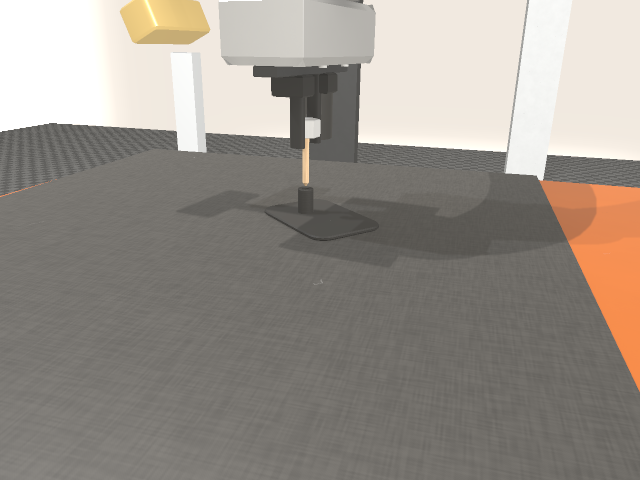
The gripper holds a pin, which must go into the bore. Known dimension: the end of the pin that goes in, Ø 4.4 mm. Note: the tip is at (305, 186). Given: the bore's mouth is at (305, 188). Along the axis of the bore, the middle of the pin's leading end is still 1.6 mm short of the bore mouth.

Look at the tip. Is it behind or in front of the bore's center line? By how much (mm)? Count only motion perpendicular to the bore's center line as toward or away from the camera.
Can't tell exactly from this view: probably between 9 mm in front and 3 mm behind. I'd look again from closer, or from another side.

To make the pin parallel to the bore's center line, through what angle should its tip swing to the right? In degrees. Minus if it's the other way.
0

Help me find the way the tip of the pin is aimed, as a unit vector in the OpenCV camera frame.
[-0.02, 0.94, 0.35]

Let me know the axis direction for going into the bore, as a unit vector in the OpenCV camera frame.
[-0.01, 0.94, 0.35]

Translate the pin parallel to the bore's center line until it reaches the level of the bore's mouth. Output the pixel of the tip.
(305, 188)

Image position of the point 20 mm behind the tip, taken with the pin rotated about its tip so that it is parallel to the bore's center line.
(305, 157)
